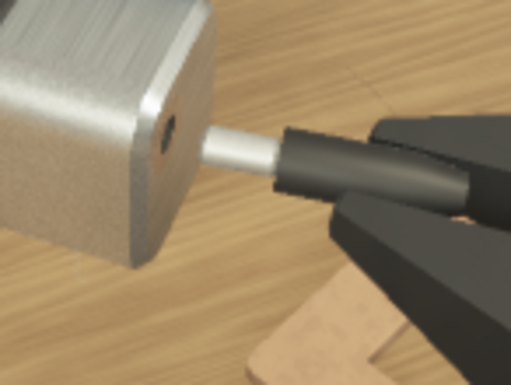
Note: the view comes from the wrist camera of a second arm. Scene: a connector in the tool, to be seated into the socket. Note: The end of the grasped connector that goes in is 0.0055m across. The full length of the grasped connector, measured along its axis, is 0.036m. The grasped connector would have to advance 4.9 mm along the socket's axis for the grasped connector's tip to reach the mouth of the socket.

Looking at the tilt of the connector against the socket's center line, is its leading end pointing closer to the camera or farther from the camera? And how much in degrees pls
closer, 5°
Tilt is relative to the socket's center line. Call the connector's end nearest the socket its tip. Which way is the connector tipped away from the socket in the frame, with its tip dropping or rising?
dropping
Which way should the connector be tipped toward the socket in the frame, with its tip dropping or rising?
rising
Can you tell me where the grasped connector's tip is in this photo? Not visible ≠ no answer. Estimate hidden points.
(201, 143)
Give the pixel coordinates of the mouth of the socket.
(167, 134)
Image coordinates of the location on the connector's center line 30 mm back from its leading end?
(417, 186)
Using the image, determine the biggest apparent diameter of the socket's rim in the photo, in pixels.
42 px
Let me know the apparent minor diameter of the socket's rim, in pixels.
9 px
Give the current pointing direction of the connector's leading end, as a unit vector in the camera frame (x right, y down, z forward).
[-0.98, -0.19, 0.11]
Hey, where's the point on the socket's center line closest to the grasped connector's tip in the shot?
(201, 144)
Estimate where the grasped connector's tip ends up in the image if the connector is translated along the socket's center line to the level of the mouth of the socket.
(167, 133)
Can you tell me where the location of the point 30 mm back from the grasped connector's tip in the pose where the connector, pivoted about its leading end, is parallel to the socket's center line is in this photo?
(412, 206)
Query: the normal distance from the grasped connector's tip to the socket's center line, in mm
0.1 mm
